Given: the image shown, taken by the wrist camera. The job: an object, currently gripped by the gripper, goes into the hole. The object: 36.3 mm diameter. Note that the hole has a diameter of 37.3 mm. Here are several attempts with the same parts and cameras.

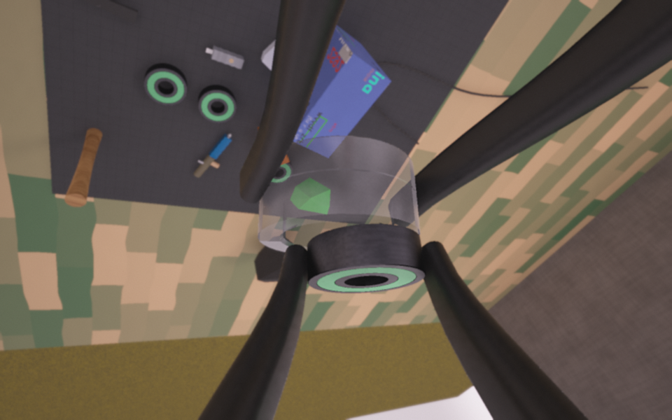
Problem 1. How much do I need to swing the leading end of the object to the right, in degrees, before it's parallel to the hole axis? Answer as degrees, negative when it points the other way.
2
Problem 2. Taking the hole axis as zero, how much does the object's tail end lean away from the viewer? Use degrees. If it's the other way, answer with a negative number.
-5
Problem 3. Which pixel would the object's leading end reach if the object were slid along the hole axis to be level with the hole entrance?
[362, 236]
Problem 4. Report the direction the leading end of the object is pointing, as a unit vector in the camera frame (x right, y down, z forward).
[-0.05, -0.91, 0.42]
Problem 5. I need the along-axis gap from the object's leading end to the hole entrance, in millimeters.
3.0

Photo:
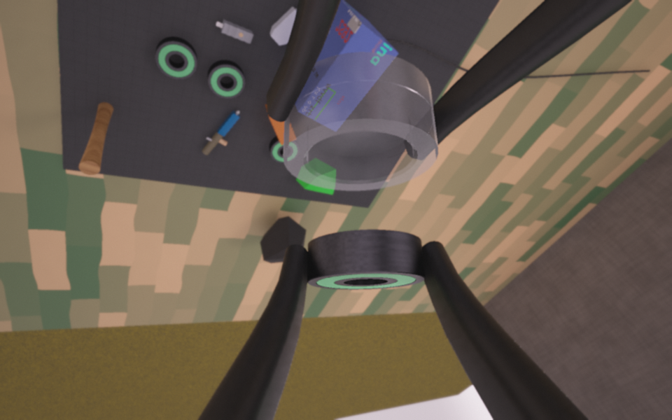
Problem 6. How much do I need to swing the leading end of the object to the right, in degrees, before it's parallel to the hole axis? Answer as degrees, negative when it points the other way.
0
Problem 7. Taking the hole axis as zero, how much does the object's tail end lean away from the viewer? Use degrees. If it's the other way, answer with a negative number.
0
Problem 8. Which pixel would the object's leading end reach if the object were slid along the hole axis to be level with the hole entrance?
[360, 161]
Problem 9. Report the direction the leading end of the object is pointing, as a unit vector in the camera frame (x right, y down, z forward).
[-0.02, -0.94, 0.34]
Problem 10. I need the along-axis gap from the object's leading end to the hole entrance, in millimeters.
29.9

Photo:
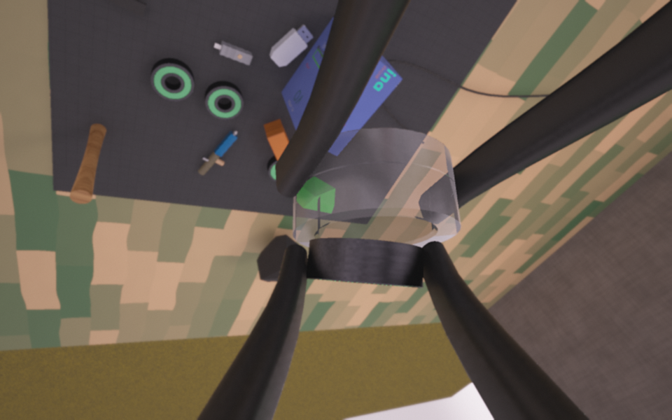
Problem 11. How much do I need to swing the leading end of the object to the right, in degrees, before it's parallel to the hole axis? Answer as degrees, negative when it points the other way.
-7
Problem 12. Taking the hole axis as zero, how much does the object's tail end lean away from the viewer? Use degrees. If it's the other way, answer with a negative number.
8
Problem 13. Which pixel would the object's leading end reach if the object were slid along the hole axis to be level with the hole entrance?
[365, 235]
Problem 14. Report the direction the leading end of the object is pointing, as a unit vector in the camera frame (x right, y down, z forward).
[0.08, -0.98, 0.20]
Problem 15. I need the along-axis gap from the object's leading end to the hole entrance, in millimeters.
3.5

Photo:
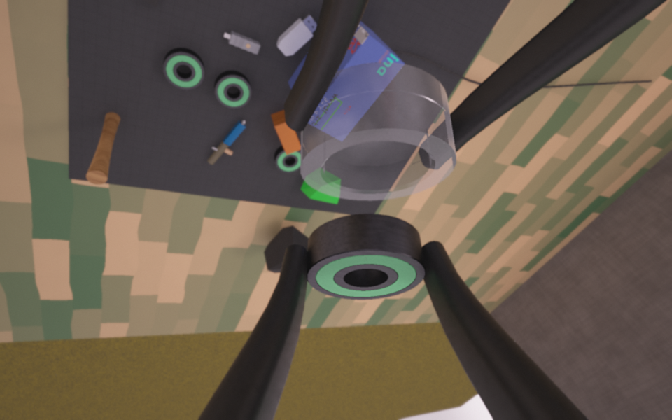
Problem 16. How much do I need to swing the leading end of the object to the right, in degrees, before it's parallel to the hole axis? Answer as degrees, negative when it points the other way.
1
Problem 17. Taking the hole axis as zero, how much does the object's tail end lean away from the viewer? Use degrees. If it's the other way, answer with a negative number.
-14
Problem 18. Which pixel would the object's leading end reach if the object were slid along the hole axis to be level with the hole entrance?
[360, 173]
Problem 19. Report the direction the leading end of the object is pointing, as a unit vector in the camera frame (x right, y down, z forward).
[-0.01, -0.82, 0.57]
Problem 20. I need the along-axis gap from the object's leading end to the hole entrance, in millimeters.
25.9

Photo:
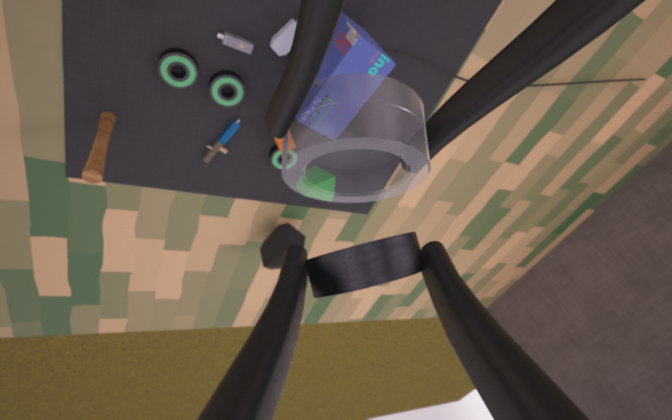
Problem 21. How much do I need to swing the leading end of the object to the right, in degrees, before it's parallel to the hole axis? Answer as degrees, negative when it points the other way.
13
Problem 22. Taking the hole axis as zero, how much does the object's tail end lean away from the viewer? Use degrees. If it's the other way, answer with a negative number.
12
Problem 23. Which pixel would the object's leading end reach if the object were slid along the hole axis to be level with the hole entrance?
[356, 168]
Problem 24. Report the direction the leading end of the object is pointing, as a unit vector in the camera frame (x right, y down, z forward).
[-0.25, -0.96, 0.15]
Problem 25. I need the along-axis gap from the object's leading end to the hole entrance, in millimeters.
27.9

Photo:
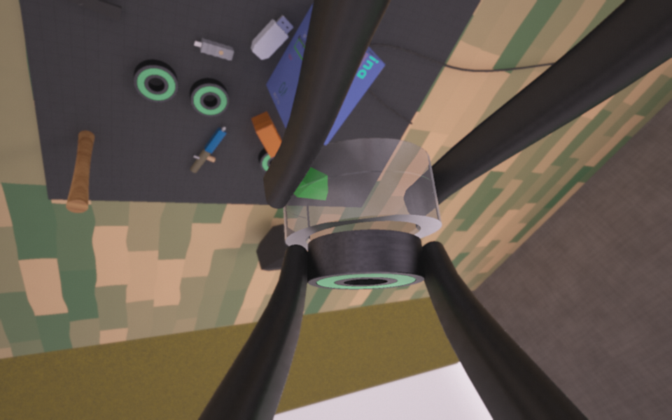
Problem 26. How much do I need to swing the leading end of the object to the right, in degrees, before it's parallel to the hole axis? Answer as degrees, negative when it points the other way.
-4
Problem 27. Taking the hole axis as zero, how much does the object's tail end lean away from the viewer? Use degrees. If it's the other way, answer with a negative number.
-3
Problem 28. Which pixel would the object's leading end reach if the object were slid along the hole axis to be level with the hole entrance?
[362, 231]
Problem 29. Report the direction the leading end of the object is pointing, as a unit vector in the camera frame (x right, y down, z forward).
[-0.02, -0.94, 0.34]
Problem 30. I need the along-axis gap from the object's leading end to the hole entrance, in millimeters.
4.5

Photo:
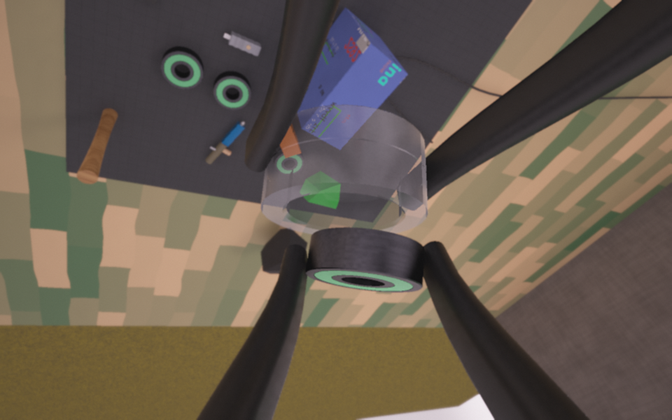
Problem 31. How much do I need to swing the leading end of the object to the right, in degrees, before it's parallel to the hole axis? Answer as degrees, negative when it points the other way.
-5
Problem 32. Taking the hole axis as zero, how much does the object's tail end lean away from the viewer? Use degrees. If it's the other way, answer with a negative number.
0
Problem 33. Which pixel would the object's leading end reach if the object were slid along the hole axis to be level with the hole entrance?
[367, 218]
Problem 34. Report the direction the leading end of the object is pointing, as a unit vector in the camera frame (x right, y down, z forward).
[0.13, -0.93, 0.34]
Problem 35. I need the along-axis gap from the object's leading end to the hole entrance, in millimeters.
9.0

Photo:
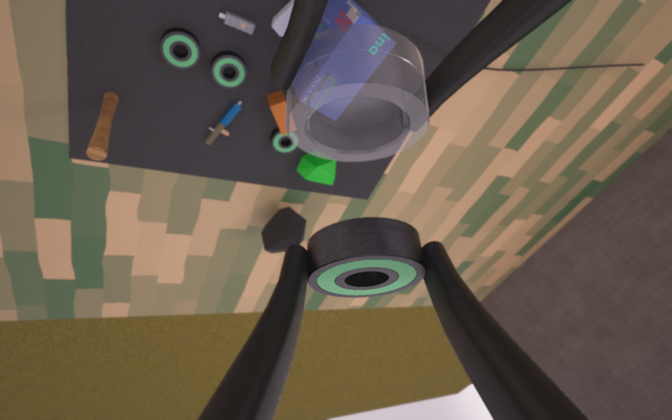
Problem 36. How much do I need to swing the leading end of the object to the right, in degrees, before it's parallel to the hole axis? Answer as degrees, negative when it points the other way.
3
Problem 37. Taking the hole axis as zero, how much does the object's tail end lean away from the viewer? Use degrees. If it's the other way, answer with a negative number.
-11
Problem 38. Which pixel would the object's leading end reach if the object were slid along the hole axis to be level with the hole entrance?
[357, 123]
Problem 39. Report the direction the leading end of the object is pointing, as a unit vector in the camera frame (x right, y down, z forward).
[-0.06, -0.85, 0.52]
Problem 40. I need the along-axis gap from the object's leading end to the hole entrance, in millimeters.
45.4
